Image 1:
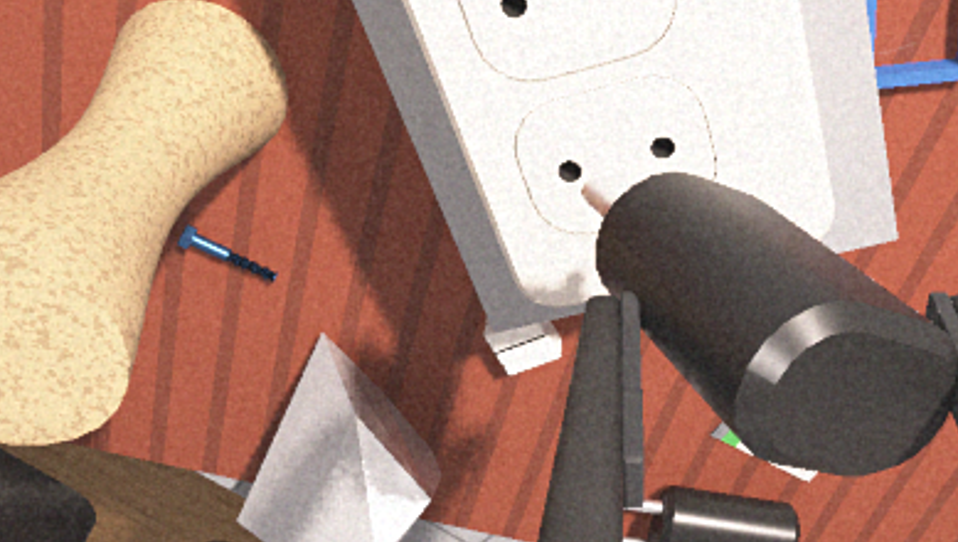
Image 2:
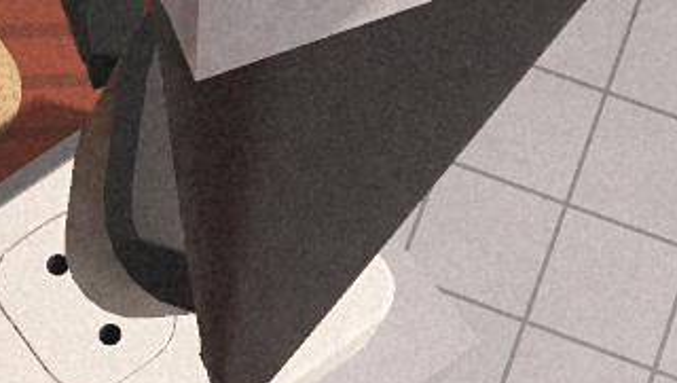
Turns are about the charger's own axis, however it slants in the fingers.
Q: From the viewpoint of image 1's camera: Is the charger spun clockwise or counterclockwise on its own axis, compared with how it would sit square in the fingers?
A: Clockwise
